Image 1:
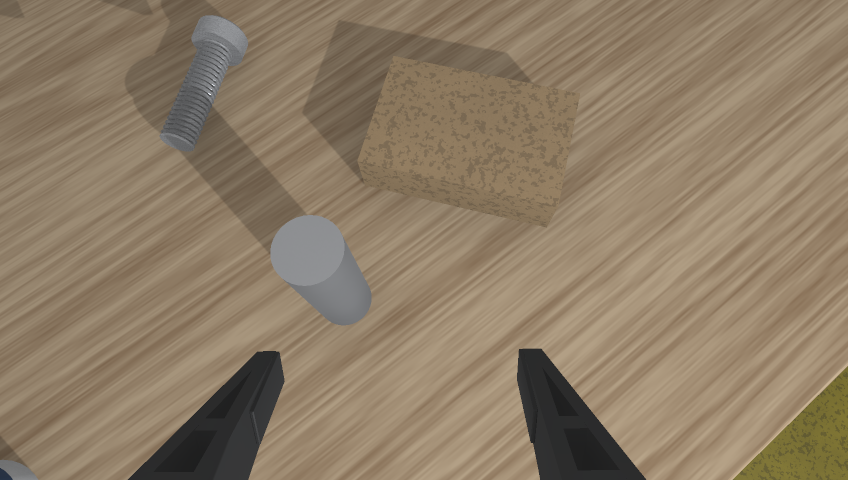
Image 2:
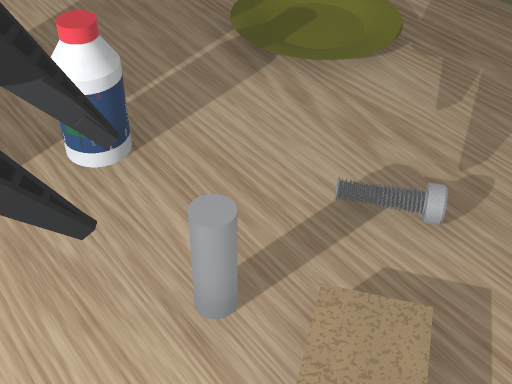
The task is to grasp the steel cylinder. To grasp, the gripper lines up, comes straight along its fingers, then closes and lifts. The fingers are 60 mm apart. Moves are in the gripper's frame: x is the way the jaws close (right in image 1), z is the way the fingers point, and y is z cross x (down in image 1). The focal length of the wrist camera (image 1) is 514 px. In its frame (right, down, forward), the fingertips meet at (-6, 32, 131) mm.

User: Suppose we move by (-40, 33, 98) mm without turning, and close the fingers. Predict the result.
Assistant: It's held firmly, and lifts cleanly.

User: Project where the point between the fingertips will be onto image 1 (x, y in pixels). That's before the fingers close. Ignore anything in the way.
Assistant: (328, 284)

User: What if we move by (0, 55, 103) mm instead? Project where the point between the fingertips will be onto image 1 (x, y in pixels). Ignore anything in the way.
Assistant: (417, 316)

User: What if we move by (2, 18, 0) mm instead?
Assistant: (410, 418)
